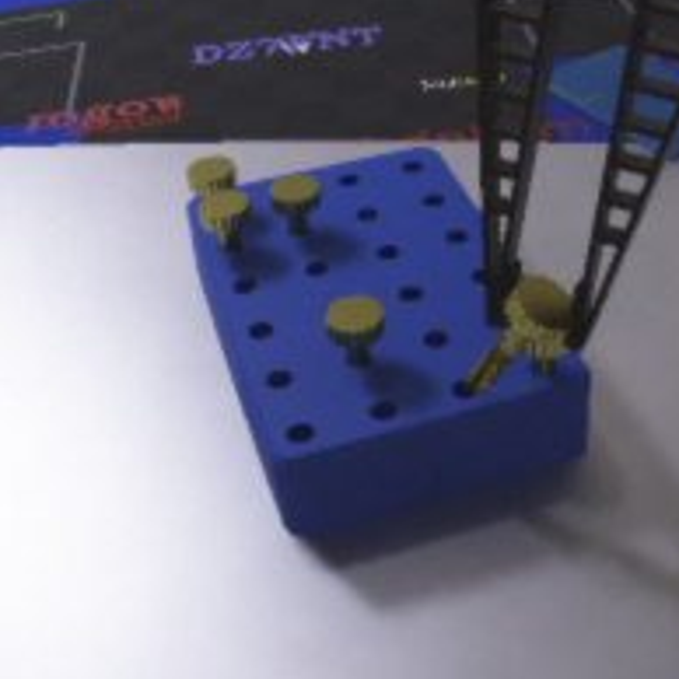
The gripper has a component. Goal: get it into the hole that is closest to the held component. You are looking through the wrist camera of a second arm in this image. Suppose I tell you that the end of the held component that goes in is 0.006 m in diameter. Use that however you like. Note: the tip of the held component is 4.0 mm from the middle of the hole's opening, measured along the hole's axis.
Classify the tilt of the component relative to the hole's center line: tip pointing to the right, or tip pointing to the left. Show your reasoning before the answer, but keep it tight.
Tip at [477, 383]
30 mm back along its center line: [535, 313]
If it were straight, that would be at [474, 279]
The difference has a component of 59.3 px to the right
At about 4.59 px/mm, that's 59.3 / 4.59 = 12.9 mm
Its tail end leans asin(12.9 / 30) = 25° that way, so its tip points to the left
Answer: left
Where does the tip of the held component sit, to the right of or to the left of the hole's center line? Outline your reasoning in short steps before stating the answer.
Tip at [477, 383], hole at [464, 389]
Gap along the axis ≈ 4.0 mm
Pushed straight in, it lands at [477, 395]
Its miss has a component of 12.8 px to the right
Scale that way ≈ 4.21 px/mm
Offset = 12.8 / 4.21 = 3.0 mm
Answer: right
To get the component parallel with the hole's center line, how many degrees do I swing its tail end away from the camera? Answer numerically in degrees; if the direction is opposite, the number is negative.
16
